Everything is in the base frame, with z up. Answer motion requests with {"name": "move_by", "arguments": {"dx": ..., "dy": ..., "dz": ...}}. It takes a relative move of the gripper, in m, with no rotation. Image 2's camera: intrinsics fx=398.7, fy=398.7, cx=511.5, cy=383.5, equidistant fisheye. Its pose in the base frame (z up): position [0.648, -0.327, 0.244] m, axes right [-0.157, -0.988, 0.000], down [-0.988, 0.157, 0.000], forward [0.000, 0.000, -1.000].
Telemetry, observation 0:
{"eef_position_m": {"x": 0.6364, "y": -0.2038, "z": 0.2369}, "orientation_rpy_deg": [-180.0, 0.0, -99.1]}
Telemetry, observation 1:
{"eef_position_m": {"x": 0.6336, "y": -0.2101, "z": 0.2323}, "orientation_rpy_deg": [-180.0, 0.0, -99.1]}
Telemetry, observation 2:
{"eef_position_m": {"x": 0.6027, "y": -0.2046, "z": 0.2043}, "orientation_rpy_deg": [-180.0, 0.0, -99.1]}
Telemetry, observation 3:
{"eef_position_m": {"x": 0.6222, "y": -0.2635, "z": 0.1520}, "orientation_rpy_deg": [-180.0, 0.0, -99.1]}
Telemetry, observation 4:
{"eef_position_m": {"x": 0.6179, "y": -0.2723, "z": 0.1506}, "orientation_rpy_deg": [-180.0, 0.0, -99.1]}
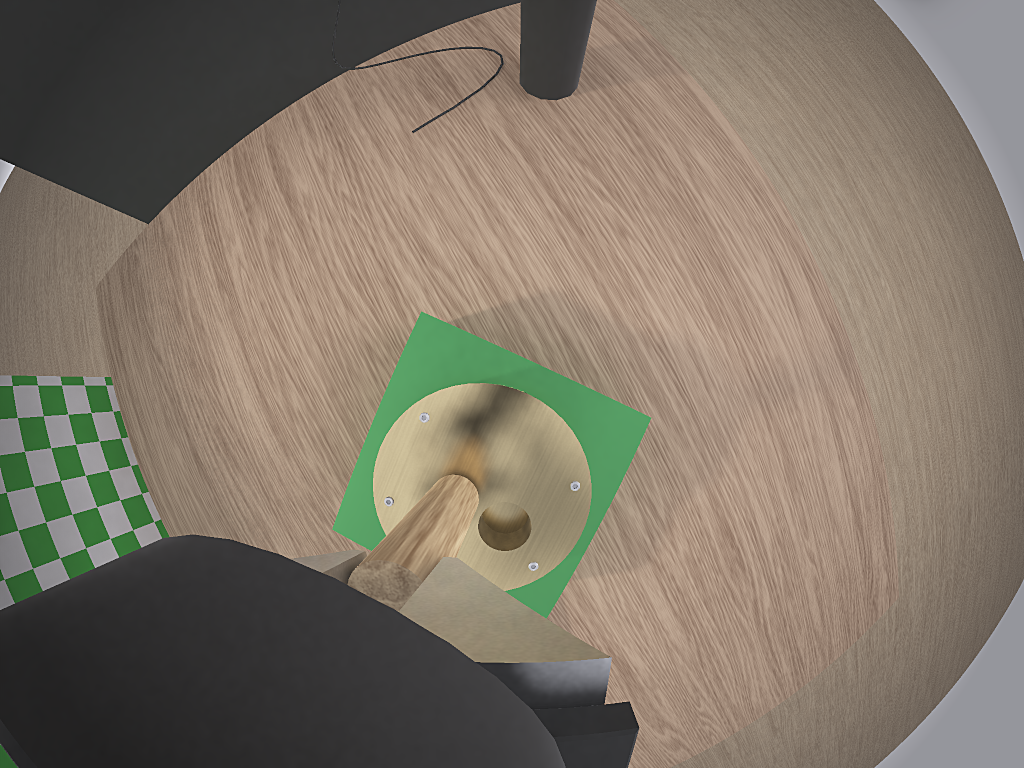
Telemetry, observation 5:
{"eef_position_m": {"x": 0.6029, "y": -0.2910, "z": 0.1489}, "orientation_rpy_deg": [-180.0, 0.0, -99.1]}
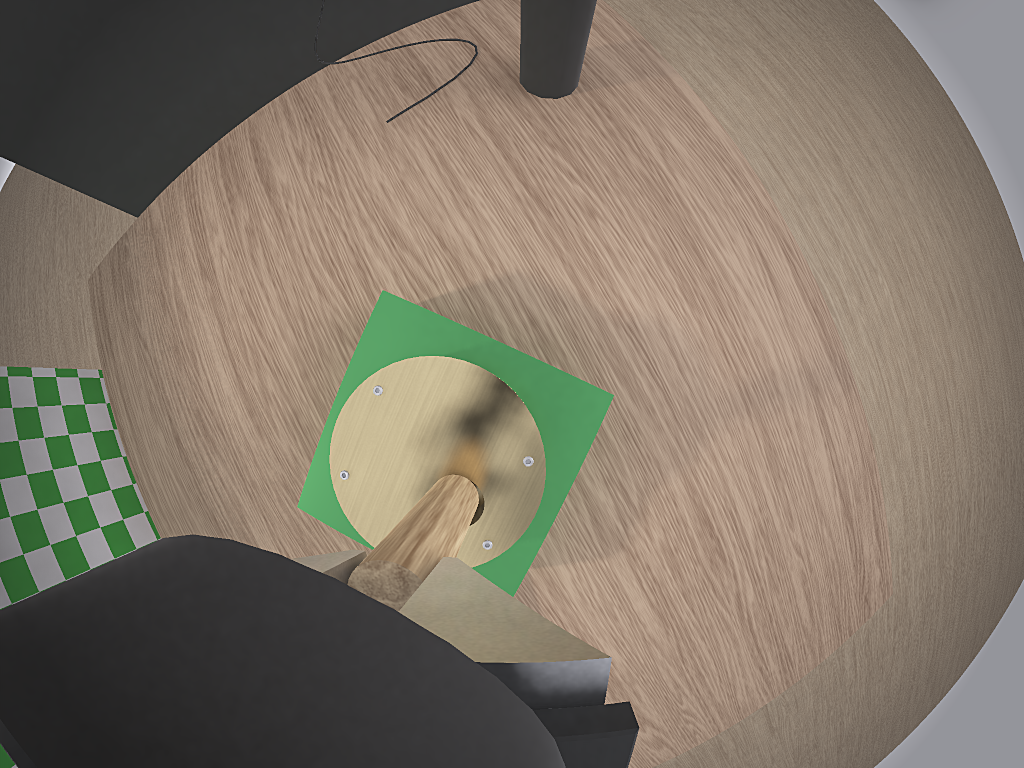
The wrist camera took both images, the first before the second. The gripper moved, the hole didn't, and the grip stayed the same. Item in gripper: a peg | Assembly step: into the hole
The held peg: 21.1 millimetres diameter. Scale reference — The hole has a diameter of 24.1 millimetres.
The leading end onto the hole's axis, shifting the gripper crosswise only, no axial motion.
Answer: {"name": "move_by", "arguments": {"dx": -0.0029, "dy": -0.0004, "dz": 0.0000}}
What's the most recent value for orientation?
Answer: [-180.0, 0.0, -99.1]
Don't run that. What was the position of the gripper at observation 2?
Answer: {"x": 0.6027, "y": -0.2046, "z": 0.2043}
